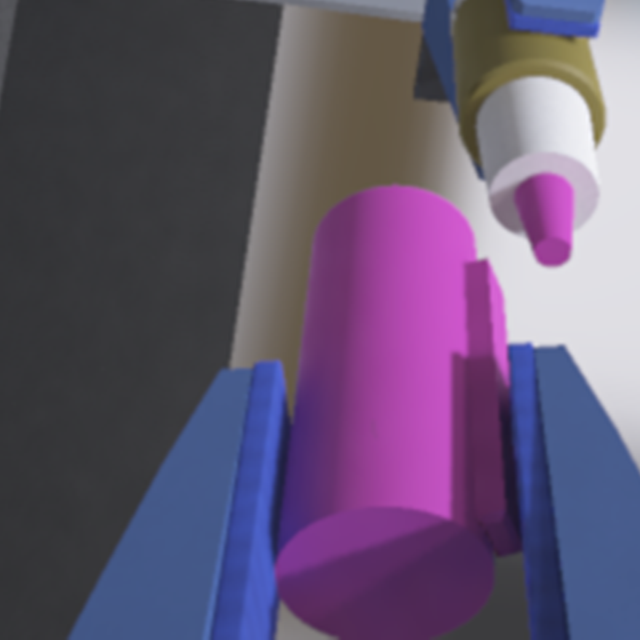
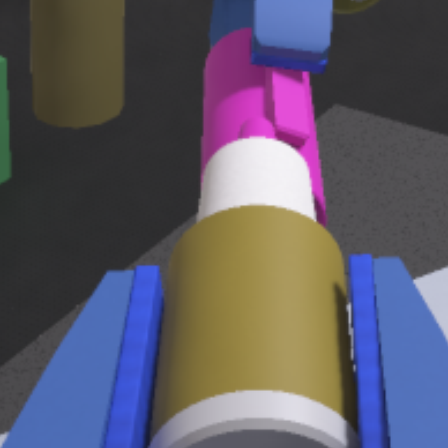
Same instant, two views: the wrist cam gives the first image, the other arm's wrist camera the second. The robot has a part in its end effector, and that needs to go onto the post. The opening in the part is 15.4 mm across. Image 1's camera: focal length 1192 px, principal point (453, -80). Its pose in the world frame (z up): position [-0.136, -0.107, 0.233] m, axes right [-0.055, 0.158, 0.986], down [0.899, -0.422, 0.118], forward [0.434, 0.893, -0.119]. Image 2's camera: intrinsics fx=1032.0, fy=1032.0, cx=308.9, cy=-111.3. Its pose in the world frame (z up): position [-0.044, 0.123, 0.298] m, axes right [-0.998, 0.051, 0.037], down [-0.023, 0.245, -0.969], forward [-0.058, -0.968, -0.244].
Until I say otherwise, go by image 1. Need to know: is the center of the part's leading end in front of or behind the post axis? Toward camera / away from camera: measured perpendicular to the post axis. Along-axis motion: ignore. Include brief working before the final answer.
Image 1: leading end at (394, 248), post at (552, 253)
Image 2: leading end at (263, 225), post at (256, 130)
Let g be the gap along the axis, d the offset away from image 1's camera, and s the offset to the right in image 1
s ≈ -17.4 mm
In image 1 it looks -2.9 mm out along the axis: 0.67 g + 0.74 d + 0.07 s = -2.9
In image 2 it looks 1.0 mm across the axis (right is positive): -0.99 d + 0.14 s = 1.0
Solving: g = 1.3 mm, d = -3.5 mm
So: in front
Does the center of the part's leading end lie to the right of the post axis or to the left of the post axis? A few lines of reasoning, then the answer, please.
Leading end at (394, 248), post at (552, 253)
Gap along the axis ≈ 1.3 mm
Pushed straight on, it lands at (394, 239)
Its miss has a component of 156.6 px to the left
Scale that way ≈ 9.02 px/mm
Offset = 156.6 / 9.02 = 17.4 mm
So: left
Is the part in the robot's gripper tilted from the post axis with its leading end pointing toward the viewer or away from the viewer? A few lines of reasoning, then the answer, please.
If it were straight, the part would be seen about 41° from end-on
It's seen about 43° from end-on
Its rear end leans 43 - 41 = 2° away from the viewer, so its leading end points toward the viewer
So: toward
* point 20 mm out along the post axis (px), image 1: (575, 395)
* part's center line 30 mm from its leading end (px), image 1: (387, 492)
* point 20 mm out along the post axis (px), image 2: (257, 45)
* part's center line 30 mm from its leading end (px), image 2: (257, 97)
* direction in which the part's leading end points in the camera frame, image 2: [0.07, 0.42, -0.91]
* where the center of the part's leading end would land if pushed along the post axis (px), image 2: (263, 232)
